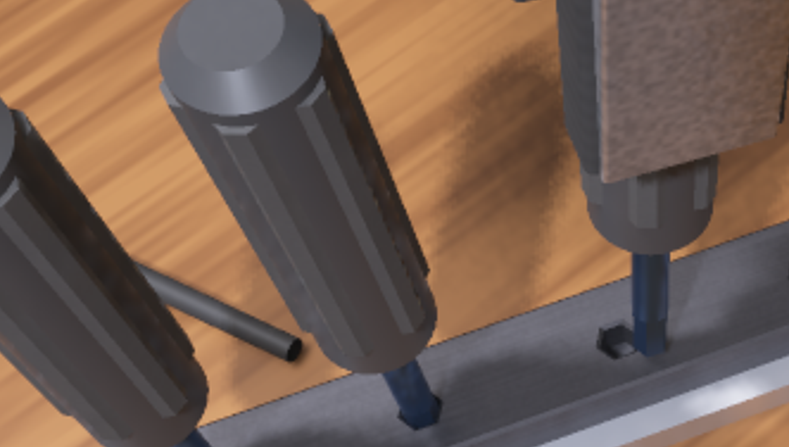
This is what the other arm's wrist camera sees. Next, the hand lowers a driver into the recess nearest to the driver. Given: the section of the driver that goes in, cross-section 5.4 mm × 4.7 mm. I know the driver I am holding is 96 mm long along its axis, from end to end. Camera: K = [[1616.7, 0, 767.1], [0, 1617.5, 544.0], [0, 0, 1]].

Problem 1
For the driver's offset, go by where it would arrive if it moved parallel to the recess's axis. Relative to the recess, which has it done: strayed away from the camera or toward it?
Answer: toward
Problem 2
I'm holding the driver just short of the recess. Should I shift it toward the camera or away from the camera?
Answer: I should shift it away from the camera.
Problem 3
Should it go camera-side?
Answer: No.
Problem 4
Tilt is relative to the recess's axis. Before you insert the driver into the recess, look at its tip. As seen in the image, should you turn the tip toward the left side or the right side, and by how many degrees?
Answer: The right side, 5.3 degrees
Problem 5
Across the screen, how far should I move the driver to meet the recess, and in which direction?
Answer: 4.7 mm to the left
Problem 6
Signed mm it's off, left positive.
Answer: -4.7 mm
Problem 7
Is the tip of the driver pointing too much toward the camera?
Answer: Yes
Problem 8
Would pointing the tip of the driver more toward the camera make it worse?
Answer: Yes
